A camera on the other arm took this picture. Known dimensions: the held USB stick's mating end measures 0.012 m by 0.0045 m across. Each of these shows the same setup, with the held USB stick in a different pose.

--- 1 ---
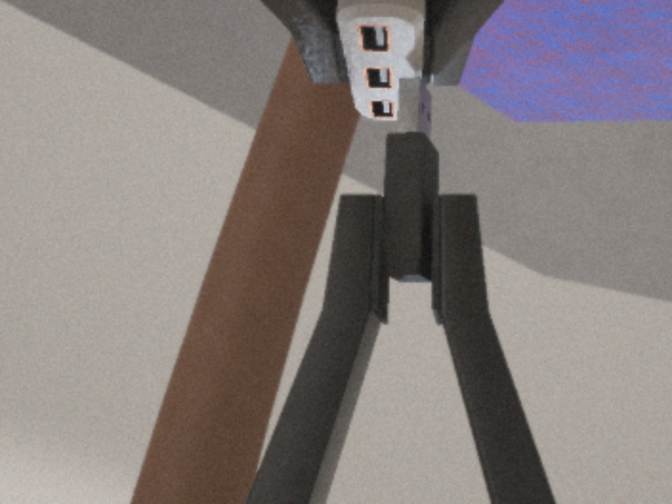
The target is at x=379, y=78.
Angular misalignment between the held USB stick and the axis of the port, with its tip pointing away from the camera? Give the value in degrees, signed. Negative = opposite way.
0
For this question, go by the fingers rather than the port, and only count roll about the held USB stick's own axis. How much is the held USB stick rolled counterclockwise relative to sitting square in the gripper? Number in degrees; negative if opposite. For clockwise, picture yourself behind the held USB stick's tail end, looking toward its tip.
8
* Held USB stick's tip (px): x=415, y=86

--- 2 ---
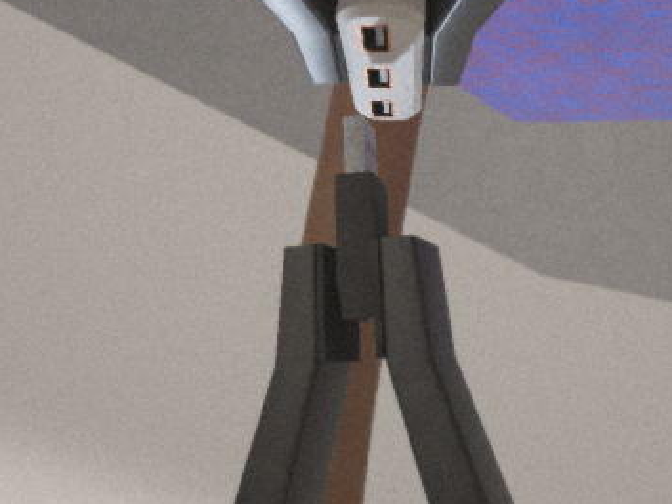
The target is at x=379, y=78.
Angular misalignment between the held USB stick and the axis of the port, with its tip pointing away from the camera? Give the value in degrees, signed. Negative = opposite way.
0
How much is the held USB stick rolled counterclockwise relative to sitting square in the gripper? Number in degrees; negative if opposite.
-9
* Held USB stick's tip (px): x=359, y=123

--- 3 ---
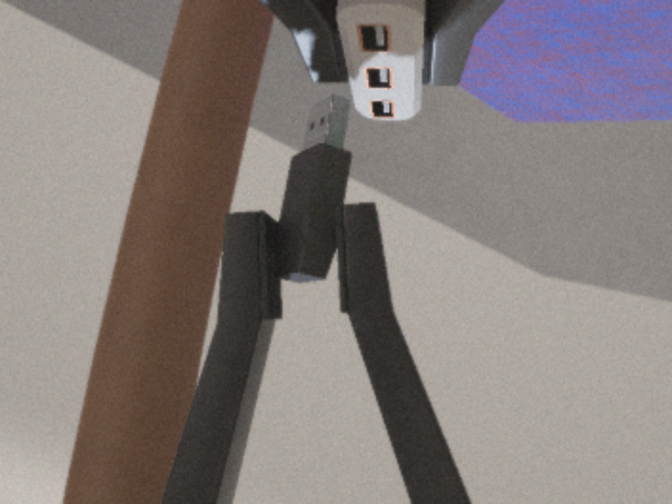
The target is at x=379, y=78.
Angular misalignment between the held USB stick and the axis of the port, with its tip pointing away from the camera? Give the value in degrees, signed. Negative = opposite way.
2
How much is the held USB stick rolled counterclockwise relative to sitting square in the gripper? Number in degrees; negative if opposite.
-32
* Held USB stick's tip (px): x=330, y=102
